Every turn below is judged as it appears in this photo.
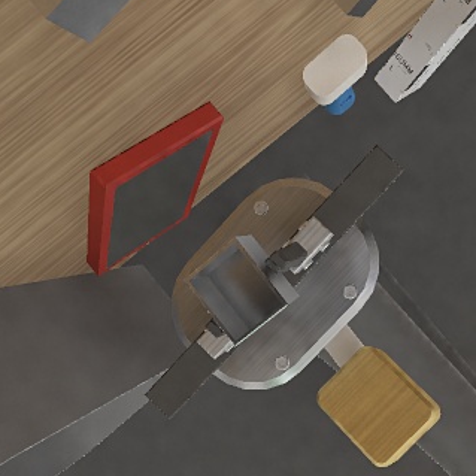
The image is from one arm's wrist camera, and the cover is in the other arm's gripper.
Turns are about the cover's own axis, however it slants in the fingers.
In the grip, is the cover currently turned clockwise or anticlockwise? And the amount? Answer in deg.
Clockwise, 9°

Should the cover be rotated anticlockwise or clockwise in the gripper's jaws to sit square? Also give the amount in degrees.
Anticlockwise, 9°

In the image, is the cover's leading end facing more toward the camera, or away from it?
Toward
